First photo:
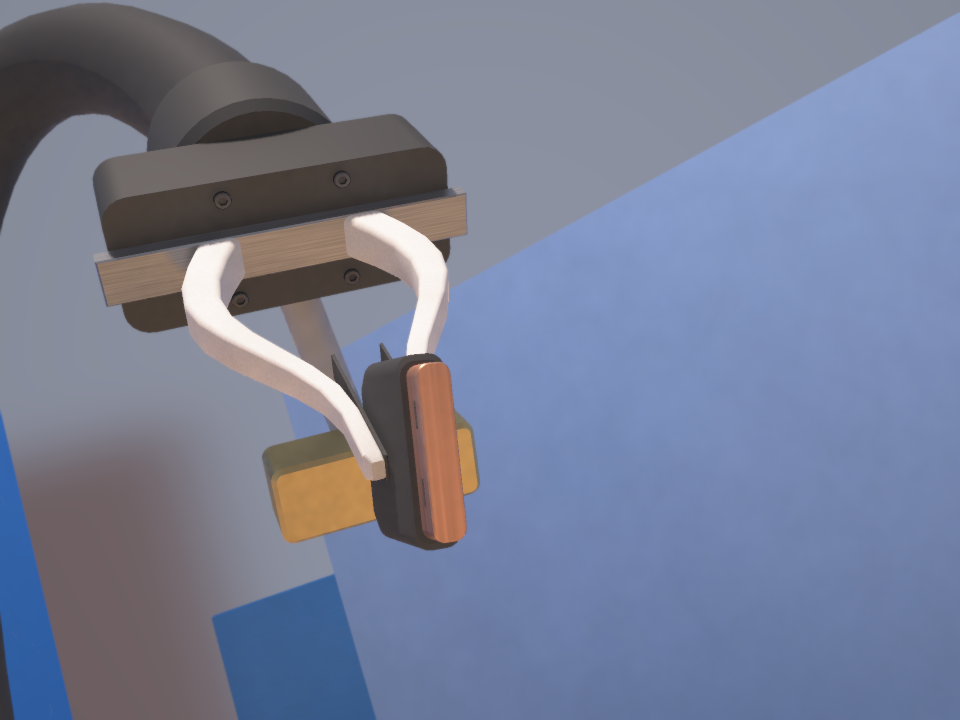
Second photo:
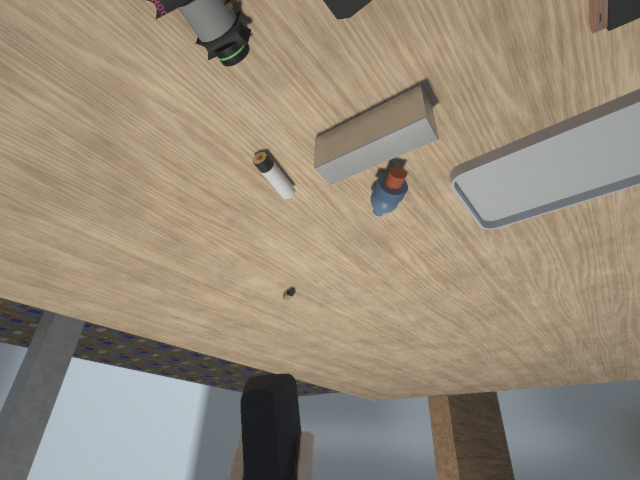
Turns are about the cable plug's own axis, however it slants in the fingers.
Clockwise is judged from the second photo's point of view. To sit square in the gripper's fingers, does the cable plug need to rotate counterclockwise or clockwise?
clockwise
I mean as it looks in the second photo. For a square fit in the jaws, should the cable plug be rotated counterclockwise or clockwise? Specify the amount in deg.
7.7 deg clockwise
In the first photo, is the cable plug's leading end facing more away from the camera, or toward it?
toward
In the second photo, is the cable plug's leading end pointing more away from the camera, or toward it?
away
